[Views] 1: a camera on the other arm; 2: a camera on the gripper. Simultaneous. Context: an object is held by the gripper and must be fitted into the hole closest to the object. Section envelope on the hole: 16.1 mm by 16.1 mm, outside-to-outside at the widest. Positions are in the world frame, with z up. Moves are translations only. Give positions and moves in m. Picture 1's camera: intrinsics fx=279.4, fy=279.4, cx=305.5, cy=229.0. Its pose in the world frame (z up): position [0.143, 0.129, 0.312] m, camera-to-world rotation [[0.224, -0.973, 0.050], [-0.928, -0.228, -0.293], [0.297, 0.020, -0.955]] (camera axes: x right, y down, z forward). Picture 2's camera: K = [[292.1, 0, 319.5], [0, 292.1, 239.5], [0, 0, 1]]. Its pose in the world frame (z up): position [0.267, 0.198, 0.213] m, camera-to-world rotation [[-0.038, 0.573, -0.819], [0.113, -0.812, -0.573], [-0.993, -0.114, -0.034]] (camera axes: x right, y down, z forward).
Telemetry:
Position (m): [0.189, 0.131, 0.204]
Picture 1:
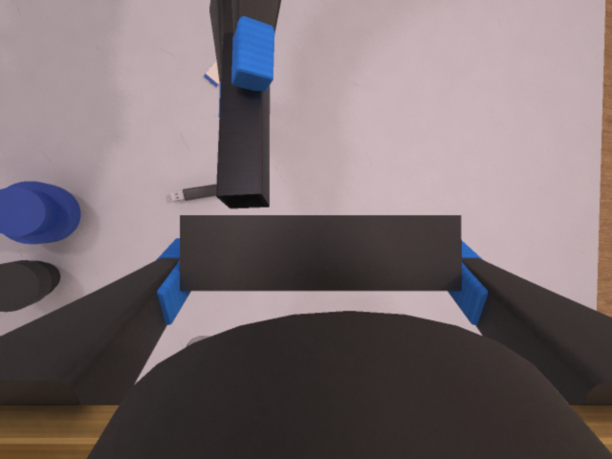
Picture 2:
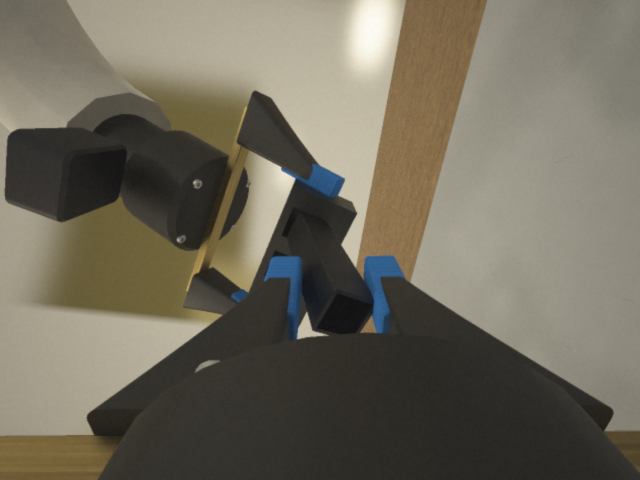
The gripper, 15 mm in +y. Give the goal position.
[0.189, 0.146, 0.204]
